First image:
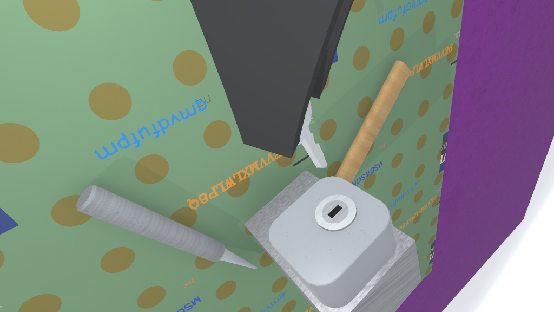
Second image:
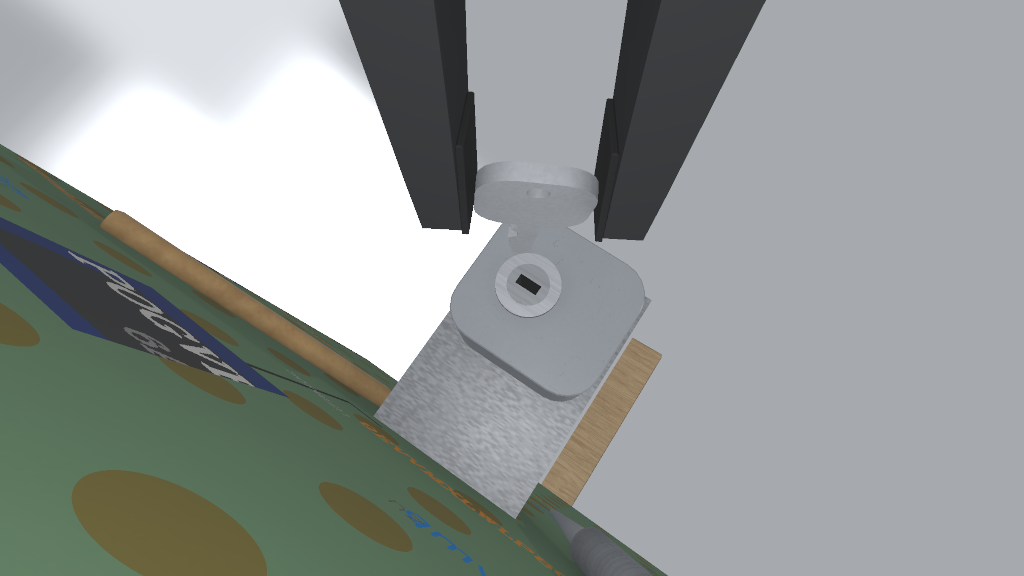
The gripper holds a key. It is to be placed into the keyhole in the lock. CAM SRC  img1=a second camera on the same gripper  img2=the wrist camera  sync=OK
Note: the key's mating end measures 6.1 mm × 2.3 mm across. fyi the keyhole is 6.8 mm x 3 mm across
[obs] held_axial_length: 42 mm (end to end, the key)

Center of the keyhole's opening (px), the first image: (335, 211)
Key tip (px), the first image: (324, 165)
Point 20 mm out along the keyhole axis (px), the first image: (322, 182)
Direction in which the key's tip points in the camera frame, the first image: [0.45, 0.61, 0.65]
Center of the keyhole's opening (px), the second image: (528, 284)
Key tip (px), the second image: (516, 247)
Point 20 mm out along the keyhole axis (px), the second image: (530, 262)
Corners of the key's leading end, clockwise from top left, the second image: (512, 242), (520, 242), (519, 252), (512, 251)
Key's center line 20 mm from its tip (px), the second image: (526, 218)
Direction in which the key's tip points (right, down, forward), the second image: [-0.09, 0.20, 0.97]
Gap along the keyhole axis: 26.3 mm
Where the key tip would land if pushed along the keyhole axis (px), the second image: (515, 278)
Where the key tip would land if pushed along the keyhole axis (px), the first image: (339, 205)

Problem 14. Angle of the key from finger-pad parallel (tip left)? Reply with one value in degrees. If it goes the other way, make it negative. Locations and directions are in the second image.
6

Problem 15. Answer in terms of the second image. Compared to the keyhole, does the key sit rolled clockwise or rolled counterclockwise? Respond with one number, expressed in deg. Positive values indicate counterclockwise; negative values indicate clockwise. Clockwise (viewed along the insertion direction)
30

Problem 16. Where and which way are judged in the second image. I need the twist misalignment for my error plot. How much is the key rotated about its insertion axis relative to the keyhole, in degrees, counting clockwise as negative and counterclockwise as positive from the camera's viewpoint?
30°

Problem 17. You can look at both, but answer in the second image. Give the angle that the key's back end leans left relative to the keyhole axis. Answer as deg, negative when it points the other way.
-6

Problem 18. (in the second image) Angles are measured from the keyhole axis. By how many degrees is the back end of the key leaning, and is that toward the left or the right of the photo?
6°, toward the right.

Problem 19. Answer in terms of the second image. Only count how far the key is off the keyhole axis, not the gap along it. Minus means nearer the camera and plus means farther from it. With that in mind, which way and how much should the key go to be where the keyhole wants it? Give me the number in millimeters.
-1.4 mm

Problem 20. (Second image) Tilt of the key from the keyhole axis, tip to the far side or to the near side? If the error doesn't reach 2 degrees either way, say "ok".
Far side

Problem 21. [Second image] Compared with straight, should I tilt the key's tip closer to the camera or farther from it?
Closer to the camera.

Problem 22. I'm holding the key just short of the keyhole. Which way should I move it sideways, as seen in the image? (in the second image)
Right.

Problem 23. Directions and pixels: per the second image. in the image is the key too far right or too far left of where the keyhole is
too far left
